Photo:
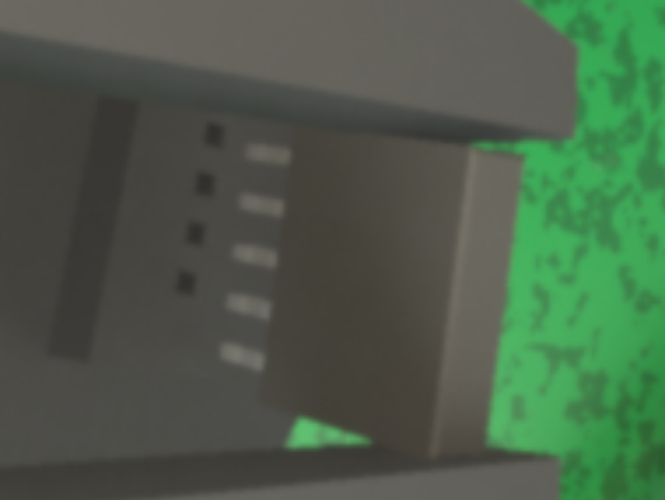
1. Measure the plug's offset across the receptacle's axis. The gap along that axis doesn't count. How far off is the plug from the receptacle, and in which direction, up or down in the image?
4.5 mm down
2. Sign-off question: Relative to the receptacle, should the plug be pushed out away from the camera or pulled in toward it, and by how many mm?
In toward the camera, 1.6 mm
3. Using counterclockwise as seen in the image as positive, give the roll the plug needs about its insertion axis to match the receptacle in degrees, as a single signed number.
-7
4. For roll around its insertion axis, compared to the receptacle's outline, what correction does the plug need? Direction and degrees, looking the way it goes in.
Clockwise 7°
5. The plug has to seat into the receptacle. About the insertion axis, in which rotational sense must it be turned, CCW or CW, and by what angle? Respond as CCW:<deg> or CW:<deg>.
CW:7
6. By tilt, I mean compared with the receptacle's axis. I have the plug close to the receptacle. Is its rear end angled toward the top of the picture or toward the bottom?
Bottom
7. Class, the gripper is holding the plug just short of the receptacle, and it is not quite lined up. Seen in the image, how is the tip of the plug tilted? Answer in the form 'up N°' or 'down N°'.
up 4°
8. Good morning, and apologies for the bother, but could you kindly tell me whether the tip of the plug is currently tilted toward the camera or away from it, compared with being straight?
Away
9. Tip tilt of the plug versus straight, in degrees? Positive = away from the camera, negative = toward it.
+2°
